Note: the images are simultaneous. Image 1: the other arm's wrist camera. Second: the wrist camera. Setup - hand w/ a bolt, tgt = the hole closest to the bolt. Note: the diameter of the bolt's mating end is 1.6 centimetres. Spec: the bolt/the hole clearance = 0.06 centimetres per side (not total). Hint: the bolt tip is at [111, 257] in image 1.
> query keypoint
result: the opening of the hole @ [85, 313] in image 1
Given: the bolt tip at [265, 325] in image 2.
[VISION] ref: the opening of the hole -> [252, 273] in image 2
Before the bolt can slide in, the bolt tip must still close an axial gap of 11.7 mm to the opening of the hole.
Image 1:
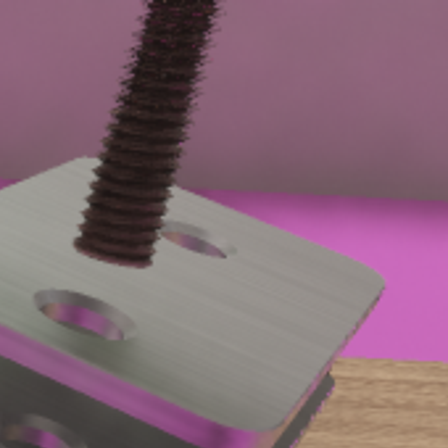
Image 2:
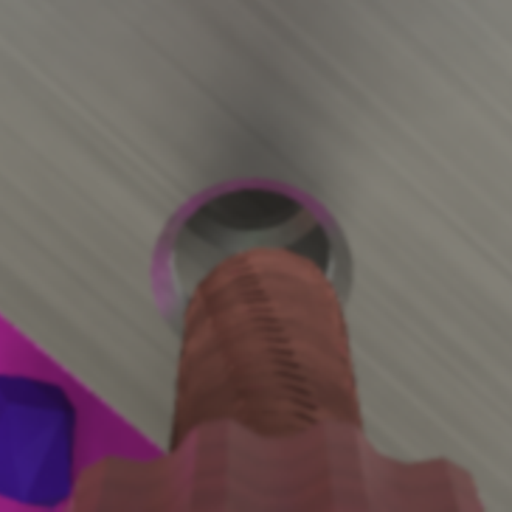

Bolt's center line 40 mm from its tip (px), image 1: [176, 26]
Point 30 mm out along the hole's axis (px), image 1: [142, 159]
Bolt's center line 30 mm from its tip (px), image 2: [267, 450]
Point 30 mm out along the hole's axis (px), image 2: [254, 428]
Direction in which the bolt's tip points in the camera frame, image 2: [0.00, -0.02, 1.00]
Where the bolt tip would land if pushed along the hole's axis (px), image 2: [263, 272]
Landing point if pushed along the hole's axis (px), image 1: [90, 314]

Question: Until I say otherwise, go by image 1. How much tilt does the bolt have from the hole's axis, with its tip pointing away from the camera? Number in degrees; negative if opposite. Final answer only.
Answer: -7

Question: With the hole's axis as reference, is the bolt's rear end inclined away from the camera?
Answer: Yes

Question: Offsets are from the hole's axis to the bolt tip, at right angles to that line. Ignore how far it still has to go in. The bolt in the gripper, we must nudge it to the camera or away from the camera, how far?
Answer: To the camera, 0.7 mm.

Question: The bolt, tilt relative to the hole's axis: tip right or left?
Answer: Right

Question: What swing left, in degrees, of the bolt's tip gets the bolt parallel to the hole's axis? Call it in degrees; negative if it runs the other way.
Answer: 5
